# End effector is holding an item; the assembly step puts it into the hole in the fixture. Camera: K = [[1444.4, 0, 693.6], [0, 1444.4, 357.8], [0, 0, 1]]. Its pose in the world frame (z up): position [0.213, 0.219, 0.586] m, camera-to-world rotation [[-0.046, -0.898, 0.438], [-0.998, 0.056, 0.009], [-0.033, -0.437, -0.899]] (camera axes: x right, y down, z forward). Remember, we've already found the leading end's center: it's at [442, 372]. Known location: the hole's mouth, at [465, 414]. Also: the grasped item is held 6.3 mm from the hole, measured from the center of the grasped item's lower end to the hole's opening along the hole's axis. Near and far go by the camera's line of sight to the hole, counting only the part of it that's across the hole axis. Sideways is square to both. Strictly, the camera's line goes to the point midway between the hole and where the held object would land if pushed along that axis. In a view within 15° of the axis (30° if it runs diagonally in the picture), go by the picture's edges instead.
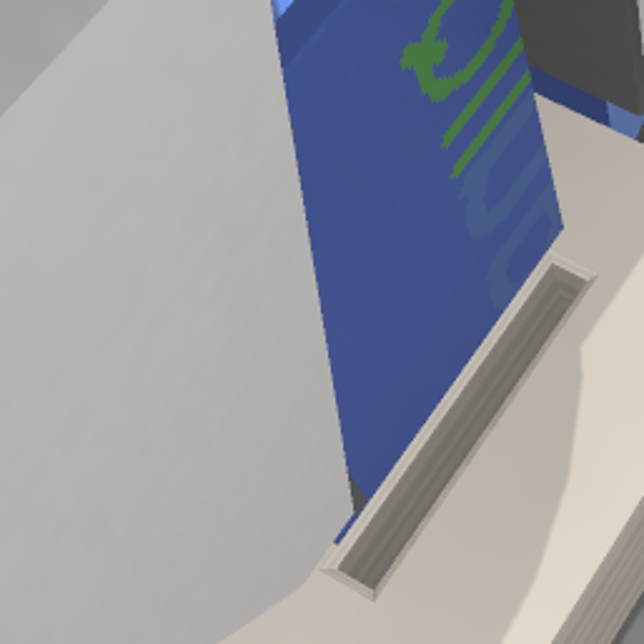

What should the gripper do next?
It's lined up and straight, so guide it straight in.
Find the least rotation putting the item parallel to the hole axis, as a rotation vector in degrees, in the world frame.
[0, 0, 0]
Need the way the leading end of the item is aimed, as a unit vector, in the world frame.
[0.00, 0.00, -1.00]
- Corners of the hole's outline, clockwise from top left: [550, 258], [586, 276], [371, 587], [333, 565]
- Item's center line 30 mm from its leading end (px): [305, 62]
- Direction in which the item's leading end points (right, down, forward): [0.03, 0.44, 0.90]
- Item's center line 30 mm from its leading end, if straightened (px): [306, 62]
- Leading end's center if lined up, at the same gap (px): [447, 371]
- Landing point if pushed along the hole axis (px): [461, 414]
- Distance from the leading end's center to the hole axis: 0.3 mm
